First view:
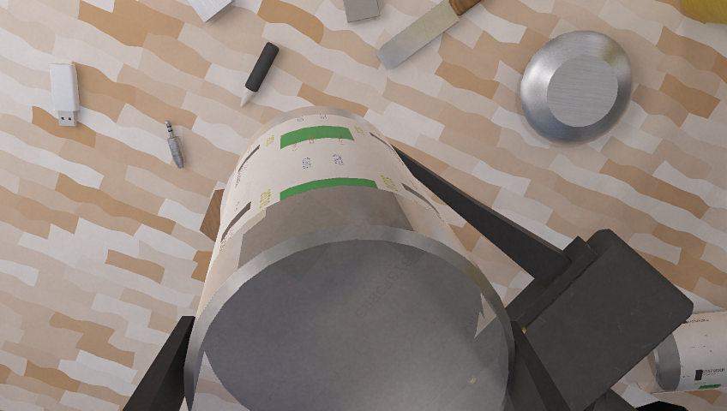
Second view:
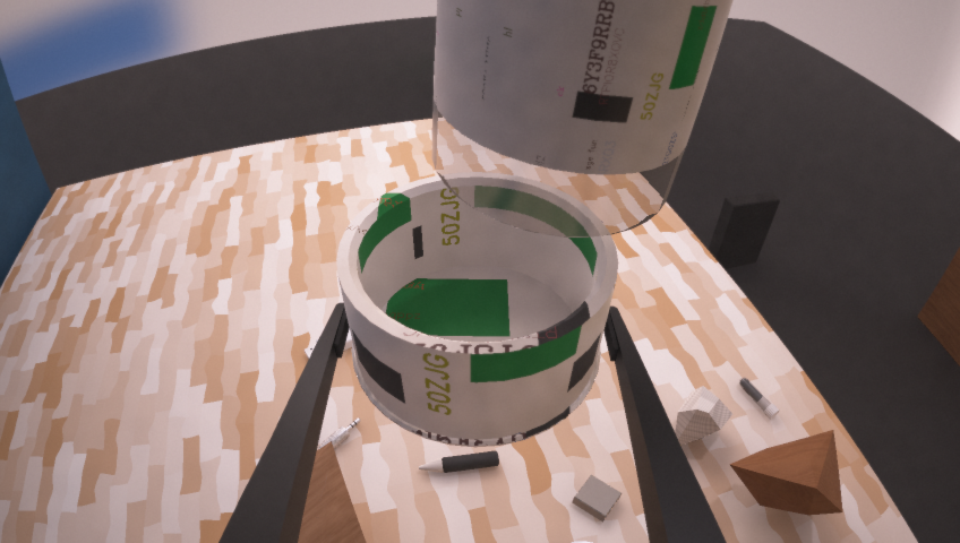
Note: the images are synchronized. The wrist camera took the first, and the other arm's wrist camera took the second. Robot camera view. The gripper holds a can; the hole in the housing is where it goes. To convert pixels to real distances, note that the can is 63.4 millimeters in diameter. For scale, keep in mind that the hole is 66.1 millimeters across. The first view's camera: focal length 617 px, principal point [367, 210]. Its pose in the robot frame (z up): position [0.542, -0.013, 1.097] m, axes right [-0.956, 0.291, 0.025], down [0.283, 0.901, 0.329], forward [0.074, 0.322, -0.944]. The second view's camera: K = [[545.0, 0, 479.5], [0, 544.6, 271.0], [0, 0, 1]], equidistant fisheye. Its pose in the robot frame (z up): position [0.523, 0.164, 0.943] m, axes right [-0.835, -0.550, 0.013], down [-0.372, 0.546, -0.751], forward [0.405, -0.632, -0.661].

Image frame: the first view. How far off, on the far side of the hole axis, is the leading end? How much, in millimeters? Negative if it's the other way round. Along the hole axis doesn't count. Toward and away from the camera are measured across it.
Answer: -22
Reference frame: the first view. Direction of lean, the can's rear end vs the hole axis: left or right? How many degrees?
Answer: Right, 6°
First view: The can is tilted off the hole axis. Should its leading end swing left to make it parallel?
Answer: No
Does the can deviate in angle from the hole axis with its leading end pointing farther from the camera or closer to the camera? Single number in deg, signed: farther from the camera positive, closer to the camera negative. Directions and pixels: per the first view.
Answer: 1
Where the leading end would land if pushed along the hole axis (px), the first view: [321, 173]
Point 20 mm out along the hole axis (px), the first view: [308, 238]
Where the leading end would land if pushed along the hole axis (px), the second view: [545, 224]
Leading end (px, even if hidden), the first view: [318, 188]
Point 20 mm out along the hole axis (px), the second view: [478, 182]
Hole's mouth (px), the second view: [477, 244]
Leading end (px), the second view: [551, 161]
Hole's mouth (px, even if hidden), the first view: [311, 221]
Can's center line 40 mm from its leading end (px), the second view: [578, 19]
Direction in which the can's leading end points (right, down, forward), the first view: [-0.13, -0.33, 0.94]
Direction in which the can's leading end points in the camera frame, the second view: [-0.08, 0.69, 0.72]
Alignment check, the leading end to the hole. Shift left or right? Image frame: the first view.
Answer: Left
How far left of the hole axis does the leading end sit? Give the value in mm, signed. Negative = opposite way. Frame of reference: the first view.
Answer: -1
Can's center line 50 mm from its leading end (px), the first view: [327, 236]
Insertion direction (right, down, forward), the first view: [-0.03, -0.33, 0.94]
